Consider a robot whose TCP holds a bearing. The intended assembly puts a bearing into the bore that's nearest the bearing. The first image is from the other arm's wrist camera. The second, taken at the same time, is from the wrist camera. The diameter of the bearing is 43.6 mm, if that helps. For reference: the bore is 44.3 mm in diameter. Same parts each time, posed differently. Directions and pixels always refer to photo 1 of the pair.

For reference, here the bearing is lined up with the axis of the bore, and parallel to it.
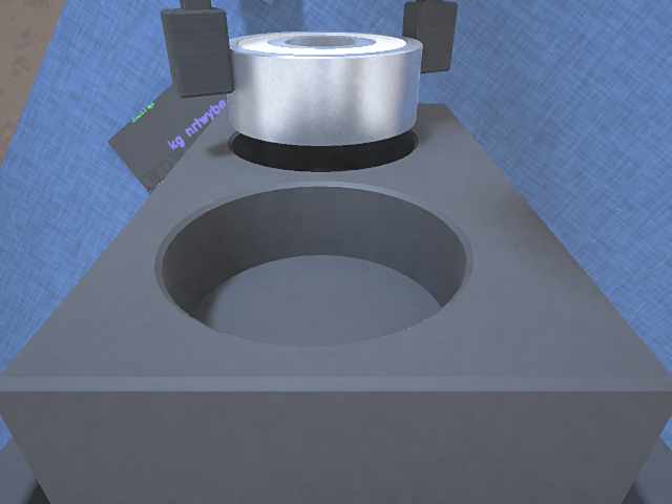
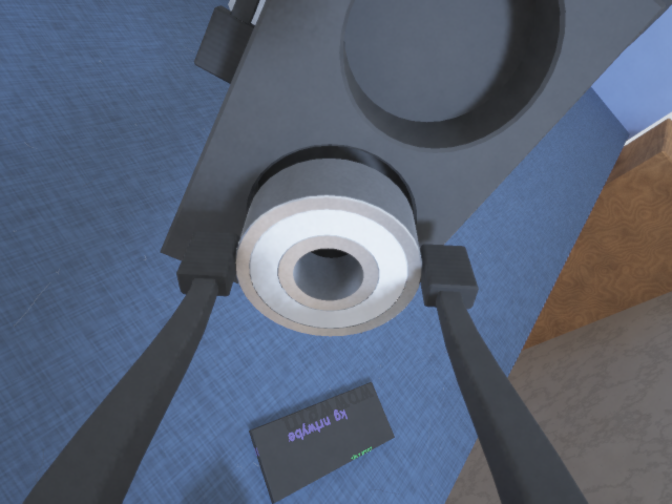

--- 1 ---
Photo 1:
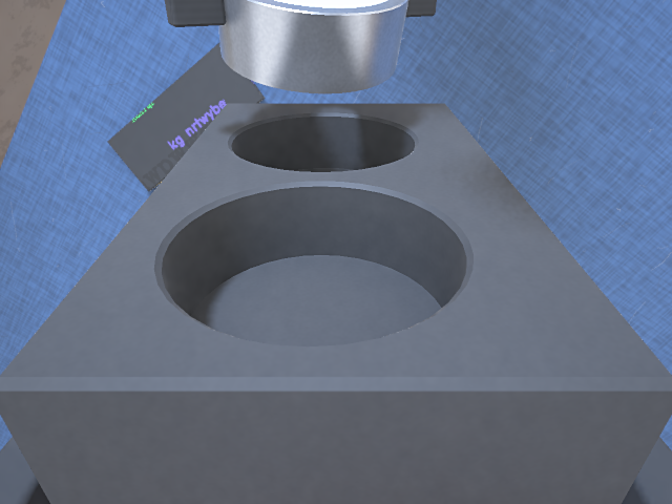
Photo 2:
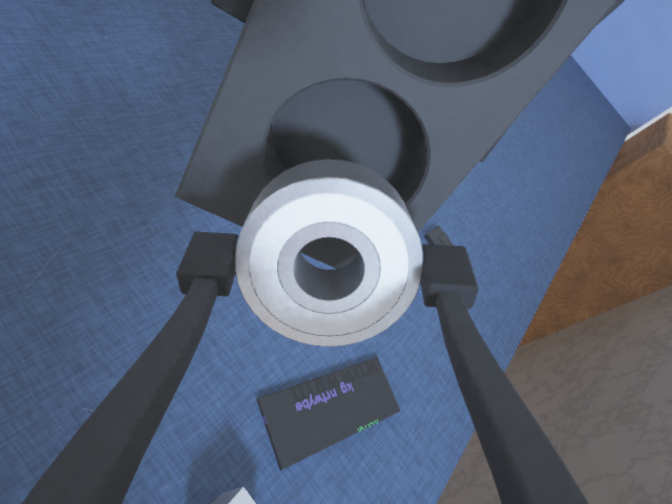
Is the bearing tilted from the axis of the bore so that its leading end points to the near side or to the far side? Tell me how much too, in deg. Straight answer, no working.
13° to the far side
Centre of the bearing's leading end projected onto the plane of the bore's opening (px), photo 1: [311, 121]

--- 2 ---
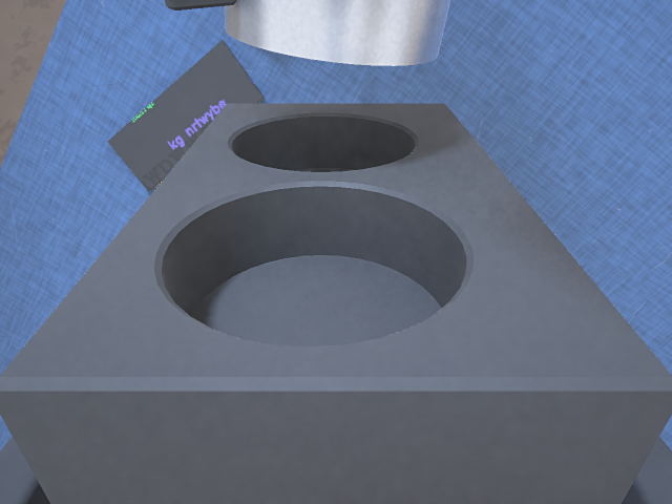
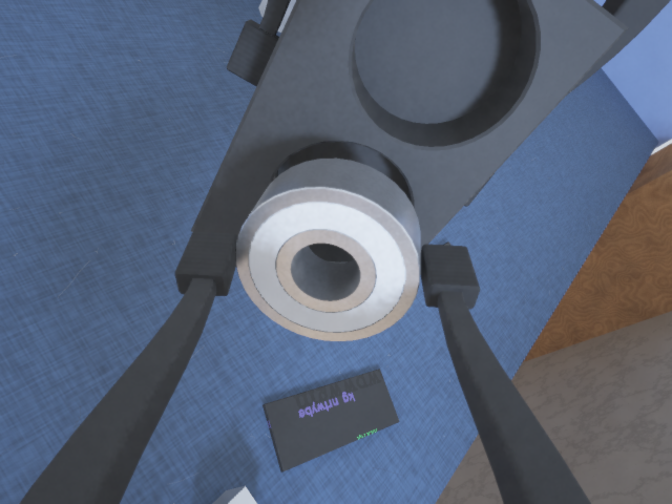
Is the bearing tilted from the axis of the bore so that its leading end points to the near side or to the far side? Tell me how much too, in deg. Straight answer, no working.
3° to the far side
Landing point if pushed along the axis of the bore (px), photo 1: [333, 145]

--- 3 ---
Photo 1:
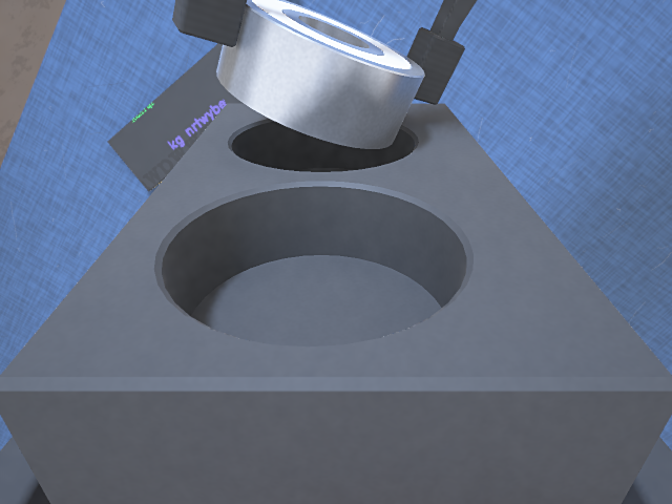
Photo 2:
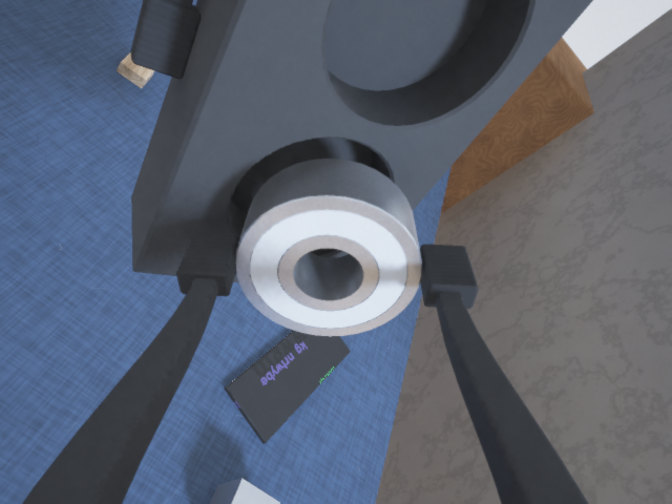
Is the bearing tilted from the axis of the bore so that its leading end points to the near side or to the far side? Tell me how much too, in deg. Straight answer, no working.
3° to the far side
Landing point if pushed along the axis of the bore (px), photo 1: [310, 136]

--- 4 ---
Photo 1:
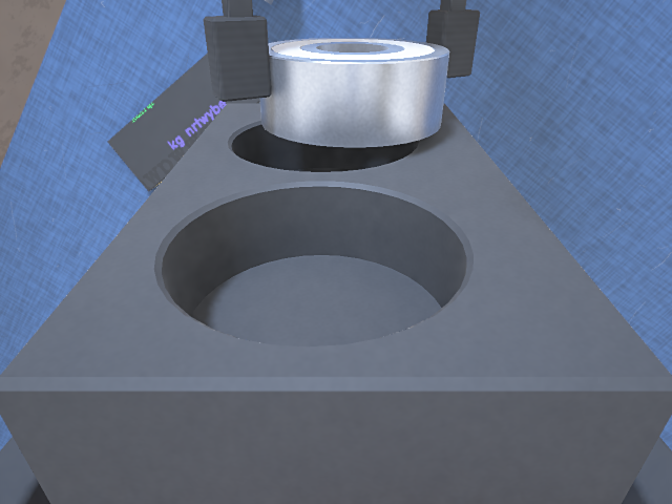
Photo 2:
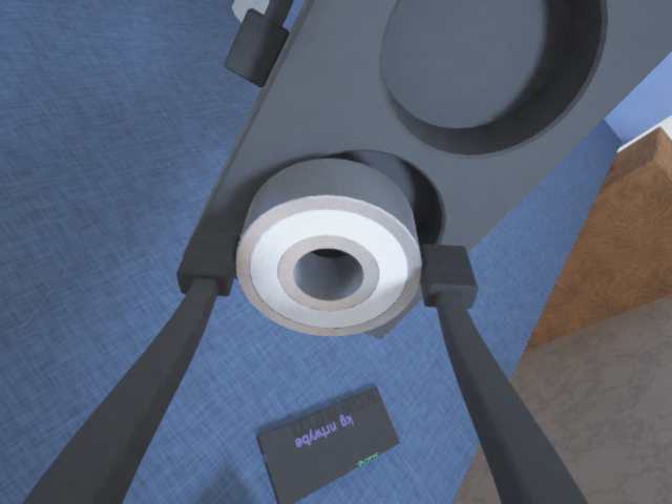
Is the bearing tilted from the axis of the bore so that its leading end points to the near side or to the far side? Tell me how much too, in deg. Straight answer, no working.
1° to the near side
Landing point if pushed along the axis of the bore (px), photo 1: [350, 133]

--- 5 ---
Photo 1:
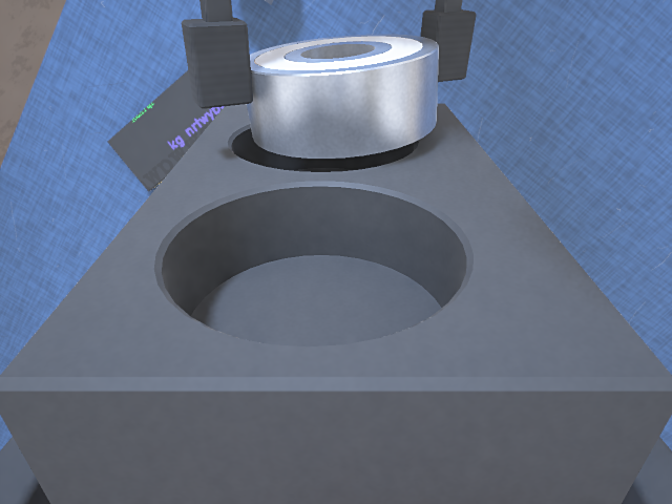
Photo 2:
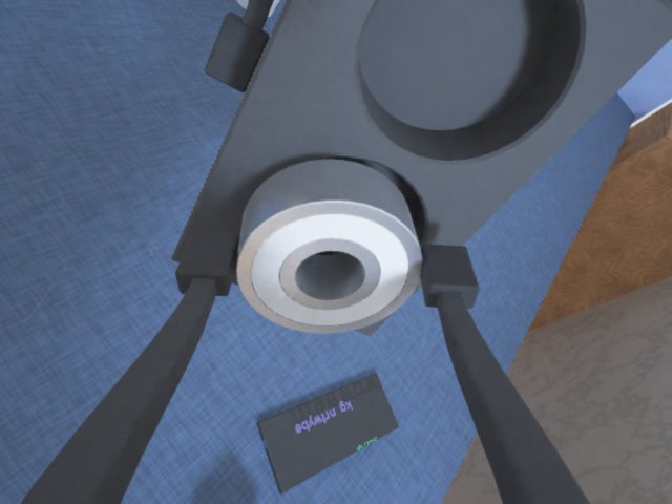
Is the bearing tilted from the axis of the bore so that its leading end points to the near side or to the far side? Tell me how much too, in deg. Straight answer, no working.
2° to the far side
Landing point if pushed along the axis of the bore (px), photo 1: [343, 137]
